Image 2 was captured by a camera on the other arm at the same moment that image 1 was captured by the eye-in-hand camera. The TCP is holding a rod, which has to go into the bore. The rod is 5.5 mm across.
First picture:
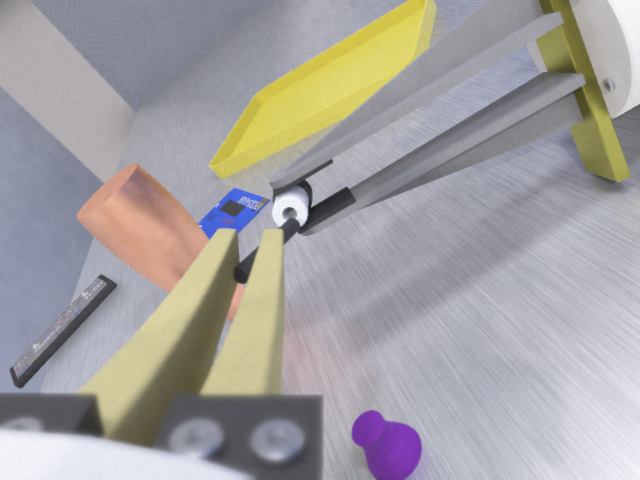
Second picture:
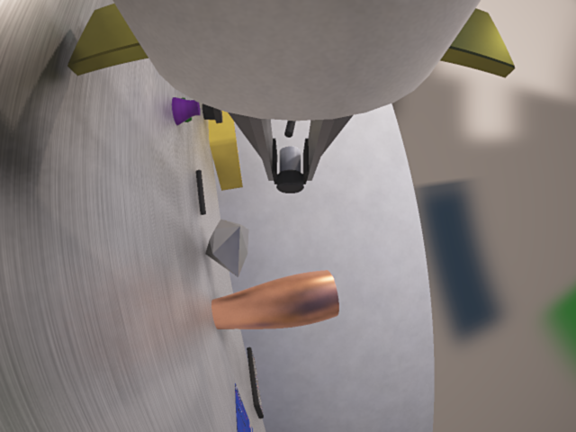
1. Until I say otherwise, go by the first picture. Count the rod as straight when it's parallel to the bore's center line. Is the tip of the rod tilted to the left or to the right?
The tip is tilted to the right.
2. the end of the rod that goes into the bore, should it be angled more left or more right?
left
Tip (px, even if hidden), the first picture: (293, 224)
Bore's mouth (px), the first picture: (289, 214)
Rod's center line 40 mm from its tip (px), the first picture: (244, 271)
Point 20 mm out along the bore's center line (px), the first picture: (286, 234)
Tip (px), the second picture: (288, 135)
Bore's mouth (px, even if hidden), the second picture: (290, 151)
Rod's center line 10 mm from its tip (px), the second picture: (290, 125)
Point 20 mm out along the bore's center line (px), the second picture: (290, 124)
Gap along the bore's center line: 10.8 mm
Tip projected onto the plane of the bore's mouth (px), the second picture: (288, 149)
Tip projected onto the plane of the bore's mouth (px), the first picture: (295, 214)
